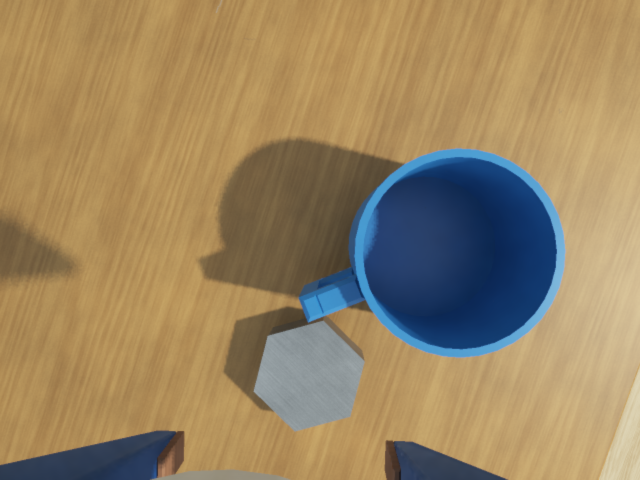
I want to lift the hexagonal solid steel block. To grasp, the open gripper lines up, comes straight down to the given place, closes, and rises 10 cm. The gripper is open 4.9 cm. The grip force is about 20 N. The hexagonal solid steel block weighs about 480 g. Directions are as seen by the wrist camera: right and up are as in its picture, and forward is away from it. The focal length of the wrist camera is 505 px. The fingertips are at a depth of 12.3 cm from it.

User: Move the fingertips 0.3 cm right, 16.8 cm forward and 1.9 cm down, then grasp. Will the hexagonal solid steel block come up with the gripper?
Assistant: No

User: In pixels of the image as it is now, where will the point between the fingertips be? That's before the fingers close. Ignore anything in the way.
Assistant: (310, 361)

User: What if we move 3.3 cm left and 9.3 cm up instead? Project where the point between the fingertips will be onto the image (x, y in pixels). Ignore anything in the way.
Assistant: (147, 68)

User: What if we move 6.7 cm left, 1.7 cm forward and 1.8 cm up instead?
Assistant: (45, 360)

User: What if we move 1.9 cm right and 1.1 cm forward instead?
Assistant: (359, 432)

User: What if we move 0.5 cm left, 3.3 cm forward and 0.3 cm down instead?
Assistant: (276, 415)

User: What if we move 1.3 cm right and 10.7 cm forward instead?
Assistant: (329, 352)

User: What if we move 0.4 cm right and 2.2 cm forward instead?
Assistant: (302, 418)
